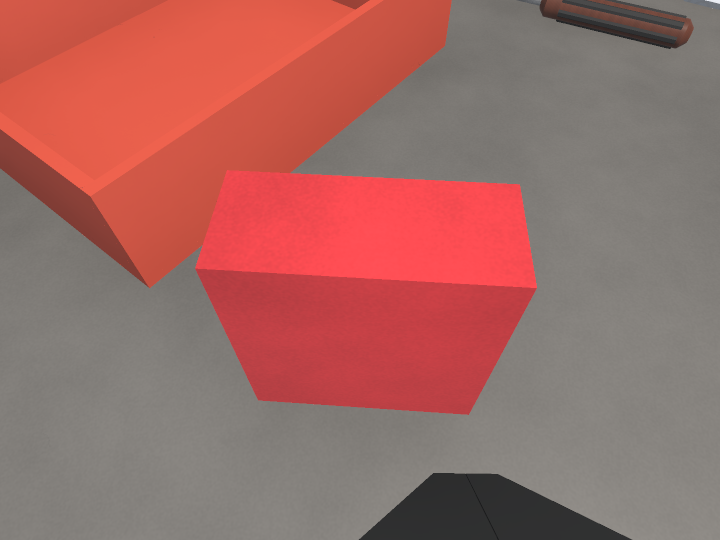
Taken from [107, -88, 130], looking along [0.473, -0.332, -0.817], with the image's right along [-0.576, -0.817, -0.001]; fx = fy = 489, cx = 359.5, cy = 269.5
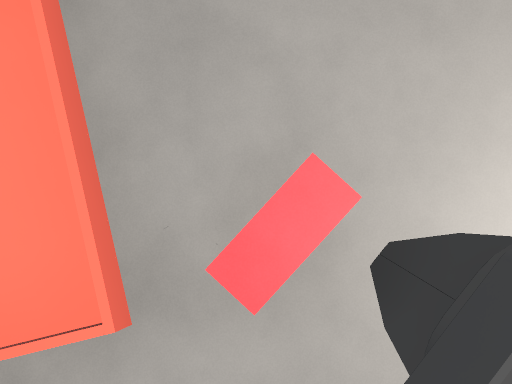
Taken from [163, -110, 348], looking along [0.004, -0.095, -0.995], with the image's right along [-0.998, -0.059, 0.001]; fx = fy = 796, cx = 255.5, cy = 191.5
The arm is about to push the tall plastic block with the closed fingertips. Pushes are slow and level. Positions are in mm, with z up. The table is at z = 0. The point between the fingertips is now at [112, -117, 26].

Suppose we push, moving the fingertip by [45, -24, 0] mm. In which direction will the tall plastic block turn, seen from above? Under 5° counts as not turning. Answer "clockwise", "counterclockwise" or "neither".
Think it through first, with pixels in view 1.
The push goes from [464, 486] to [415, 278].
In view 1, it goes mostly up.
The center of mass is at [366, 311]. Projected to the push's height, it's at [366, 322].
The push's line passes right of the center of mass.
Pushing up, right of the center of mass, turns it counterclockwise.
Answer: counterclockwise

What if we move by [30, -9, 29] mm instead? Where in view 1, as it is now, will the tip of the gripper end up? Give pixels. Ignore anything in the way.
[420, 281]

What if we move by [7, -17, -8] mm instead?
[492, 422]
